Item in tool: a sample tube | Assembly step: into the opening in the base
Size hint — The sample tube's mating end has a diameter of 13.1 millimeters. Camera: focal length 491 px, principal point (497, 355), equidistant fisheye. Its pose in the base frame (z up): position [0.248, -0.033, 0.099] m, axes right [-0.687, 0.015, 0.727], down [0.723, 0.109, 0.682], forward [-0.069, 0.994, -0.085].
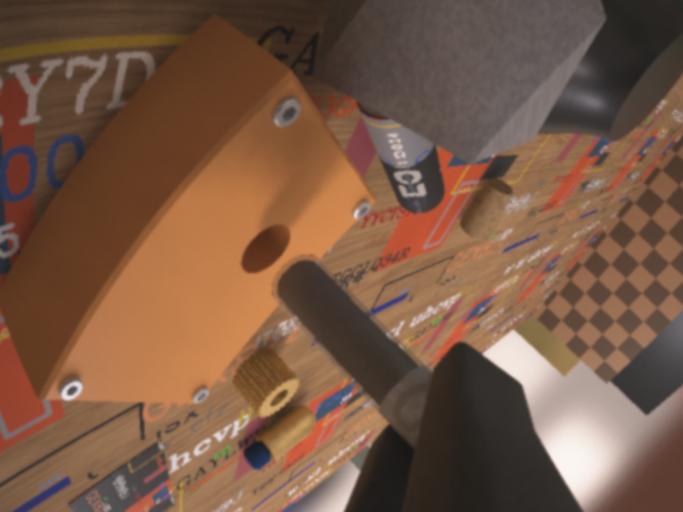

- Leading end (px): (293, 275)
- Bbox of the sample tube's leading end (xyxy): [271, 254, 314, 296]
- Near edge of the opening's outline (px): (254, 236)
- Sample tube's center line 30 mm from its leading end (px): (382, 369)
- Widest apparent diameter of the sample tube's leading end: 54 px
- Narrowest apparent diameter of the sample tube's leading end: 27 px
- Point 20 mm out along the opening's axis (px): (317, 304)
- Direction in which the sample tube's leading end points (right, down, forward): [-0.73, -0.67, 0.14]
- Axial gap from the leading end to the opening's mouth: 12.5 mm
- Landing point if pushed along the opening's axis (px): (261, 241)
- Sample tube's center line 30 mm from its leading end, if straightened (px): (384, 370)
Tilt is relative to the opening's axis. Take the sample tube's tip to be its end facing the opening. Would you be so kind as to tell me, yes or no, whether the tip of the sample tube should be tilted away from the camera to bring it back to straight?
No
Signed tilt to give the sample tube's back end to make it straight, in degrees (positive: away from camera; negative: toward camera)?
+3°
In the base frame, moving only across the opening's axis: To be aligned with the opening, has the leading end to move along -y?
No
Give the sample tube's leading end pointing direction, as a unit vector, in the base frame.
[0.00, 0.05, -1.00]
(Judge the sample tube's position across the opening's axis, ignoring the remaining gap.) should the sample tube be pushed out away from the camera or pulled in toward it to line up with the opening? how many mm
pushed out away from the camera, 3.9 mm
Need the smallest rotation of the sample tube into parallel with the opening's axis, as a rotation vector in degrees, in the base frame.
[-3, 0, 0]
